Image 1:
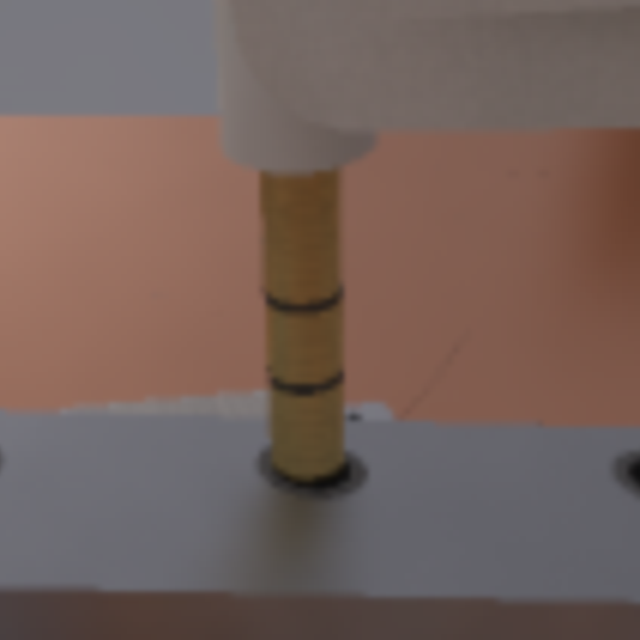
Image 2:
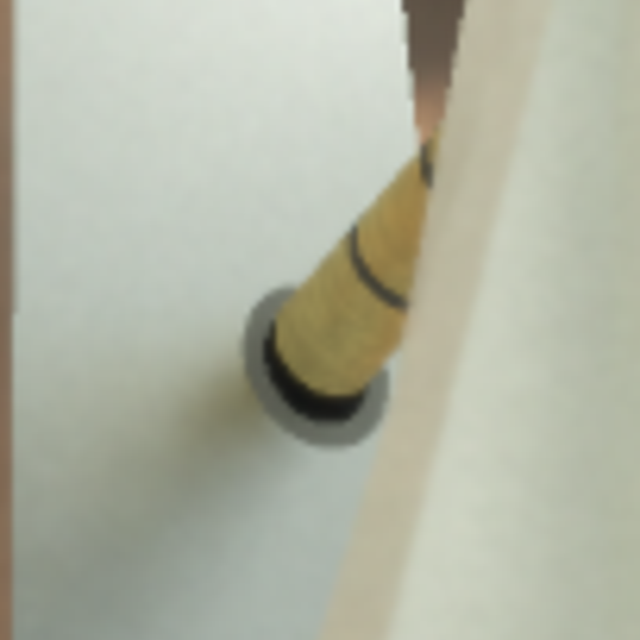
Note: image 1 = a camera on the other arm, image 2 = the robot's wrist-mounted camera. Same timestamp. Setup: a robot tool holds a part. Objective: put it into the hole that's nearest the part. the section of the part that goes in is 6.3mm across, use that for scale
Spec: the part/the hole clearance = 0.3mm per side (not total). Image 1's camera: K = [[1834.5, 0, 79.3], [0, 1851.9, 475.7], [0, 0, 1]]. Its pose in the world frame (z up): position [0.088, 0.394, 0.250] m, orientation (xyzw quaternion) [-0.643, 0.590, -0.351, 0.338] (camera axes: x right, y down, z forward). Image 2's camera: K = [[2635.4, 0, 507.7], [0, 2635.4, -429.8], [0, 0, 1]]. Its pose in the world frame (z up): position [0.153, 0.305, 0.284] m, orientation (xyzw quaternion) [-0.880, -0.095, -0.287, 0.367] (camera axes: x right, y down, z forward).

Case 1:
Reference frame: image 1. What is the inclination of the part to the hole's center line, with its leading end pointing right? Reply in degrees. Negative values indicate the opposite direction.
7.8
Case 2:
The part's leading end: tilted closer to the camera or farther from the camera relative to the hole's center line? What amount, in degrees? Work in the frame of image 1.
3.1 degrees farther
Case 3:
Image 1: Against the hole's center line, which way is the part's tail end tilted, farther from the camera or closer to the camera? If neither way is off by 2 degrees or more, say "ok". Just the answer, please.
closer
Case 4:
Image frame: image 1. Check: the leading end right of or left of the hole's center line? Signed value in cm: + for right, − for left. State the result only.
-0.03
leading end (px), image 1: (308, 466)
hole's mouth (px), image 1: (311, 468)
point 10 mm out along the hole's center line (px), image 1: (325, 366)
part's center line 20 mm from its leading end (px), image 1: (302, 256)
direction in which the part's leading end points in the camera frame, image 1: [0.09, 0.83, 0.55]
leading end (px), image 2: (315, 354)
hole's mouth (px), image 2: (316, 365)
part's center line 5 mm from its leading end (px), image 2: (360, 304)
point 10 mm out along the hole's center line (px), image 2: (415, 287)
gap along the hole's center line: 0.04 cm
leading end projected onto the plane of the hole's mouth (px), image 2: (311, 358)
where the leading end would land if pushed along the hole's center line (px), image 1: (307, 470)
